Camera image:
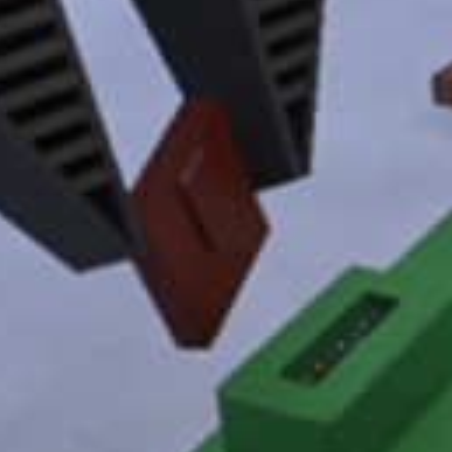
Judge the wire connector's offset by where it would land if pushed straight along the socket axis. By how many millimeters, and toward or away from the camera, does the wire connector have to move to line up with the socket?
9 mm toward the camera.
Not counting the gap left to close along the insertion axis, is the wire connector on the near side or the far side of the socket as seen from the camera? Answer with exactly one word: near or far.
far
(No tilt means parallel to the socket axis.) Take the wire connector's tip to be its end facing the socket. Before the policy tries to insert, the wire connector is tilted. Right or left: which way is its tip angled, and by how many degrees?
Right, 14 degrees
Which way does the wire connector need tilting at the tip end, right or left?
Left
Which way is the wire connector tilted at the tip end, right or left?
Right
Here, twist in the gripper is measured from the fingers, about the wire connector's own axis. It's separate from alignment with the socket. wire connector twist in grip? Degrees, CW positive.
-24°
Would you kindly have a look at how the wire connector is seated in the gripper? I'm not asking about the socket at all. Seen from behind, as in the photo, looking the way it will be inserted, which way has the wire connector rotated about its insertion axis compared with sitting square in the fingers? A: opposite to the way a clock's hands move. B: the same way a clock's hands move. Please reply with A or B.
A
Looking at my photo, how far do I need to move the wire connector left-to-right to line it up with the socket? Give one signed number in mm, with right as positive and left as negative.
+15 mm
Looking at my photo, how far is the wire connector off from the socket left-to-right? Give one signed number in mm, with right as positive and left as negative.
-15 mm
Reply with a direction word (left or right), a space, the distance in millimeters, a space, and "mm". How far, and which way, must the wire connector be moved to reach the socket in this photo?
right 15 mm
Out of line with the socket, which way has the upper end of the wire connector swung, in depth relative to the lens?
Toward the lens
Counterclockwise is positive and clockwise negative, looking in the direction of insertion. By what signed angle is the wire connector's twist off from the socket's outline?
+8°
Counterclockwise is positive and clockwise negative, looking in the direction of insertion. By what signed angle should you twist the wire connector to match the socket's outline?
-8°
